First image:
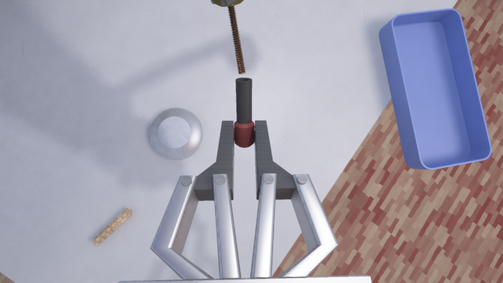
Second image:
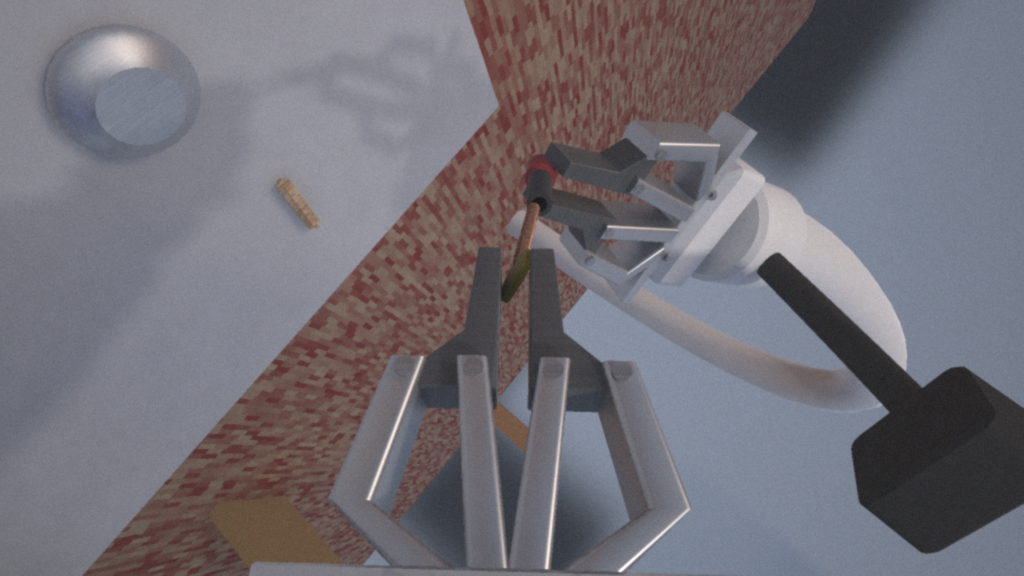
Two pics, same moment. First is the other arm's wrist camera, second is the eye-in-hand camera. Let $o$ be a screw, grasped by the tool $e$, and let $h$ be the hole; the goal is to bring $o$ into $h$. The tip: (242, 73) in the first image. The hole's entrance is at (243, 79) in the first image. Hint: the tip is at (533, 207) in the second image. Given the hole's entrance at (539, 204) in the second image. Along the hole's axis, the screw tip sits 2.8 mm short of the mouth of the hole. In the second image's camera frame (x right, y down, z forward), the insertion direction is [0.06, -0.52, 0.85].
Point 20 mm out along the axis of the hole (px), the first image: (243, 37)
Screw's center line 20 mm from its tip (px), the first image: (235, 31)
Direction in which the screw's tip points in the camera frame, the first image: [0.15, 0.89, 0.43]
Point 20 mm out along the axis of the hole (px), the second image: (538, 230)
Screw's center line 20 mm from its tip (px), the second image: (524, 241)
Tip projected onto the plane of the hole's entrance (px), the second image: (533, 204)
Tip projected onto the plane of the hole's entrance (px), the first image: (242, 78)
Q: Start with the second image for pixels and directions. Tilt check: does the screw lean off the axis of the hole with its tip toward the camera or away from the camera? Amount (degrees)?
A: 7.2 deg toward
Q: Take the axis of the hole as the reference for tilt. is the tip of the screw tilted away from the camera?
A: no
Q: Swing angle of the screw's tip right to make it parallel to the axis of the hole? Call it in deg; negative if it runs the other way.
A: -5.7
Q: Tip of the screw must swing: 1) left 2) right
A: 1
